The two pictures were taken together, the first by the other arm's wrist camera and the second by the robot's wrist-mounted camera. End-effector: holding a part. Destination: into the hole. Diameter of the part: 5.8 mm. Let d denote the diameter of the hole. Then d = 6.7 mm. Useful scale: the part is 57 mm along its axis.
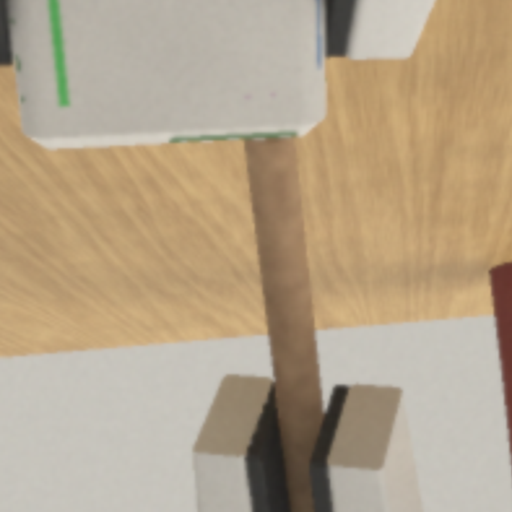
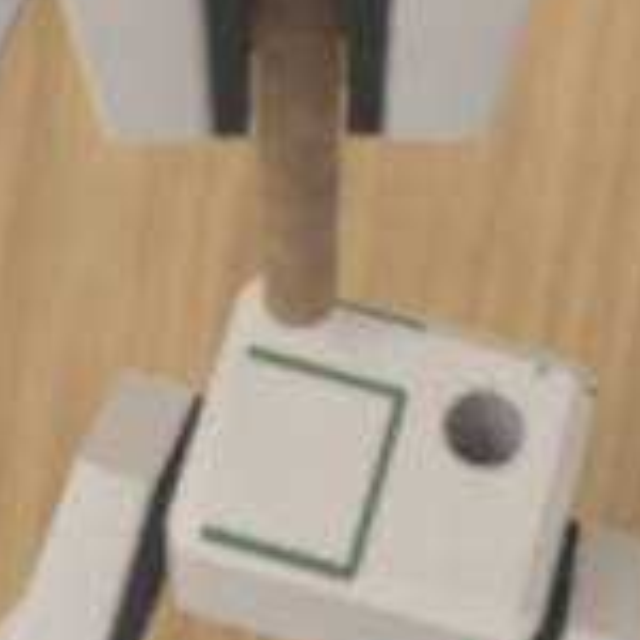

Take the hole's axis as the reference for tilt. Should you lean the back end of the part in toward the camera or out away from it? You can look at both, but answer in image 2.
toward
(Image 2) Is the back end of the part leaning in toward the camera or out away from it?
away
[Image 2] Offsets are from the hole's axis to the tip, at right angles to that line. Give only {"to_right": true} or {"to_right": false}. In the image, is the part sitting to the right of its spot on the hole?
{"to_right": false}
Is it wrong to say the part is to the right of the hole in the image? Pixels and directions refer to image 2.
Yes
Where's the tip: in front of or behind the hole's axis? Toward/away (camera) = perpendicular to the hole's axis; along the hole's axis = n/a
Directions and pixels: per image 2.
Behind
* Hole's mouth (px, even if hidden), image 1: (112, 91)
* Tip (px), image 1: (268, 132)
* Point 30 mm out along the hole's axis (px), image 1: (132, 323)
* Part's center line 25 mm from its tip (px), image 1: (289, 312)
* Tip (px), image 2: (299, 296)
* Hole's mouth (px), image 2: (485, 426)
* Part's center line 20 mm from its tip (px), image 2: (298, 171)
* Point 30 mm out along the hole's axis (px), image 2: (541, 280)
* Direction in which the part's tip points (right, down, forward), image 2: [0.01, 0.45, 0.89]
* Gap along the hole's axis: 7.4 mm
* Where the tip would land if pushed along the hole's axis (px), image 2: (294, 331)
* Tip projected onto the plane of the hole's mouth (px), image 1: (265, 71)
